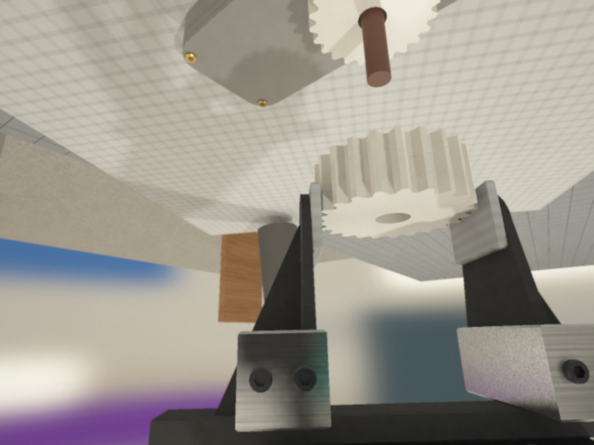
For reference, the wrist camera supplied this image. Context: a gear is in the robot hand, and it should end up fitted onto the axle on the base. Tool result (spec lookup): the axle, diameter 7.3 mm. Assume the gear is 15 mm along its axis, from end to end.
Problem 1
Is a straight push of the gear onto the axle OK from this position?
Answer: Yes. It's lined up and straight, so guide it straight on.
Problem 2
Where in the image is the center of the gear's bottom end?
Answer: [387, 166]
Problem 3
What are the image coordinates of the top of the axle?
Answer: [379, 79]
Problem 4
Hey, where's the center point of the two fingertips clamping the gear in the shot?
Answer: [390, 197]
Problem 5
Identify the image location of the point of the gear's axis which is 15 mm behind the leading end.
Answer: [392, 217]
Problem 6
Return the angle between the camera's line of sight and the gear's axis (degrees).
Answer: 64.9°
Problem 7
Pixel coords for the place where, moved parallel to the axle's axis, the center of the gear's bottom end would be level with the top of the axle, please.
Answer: [377, 80]
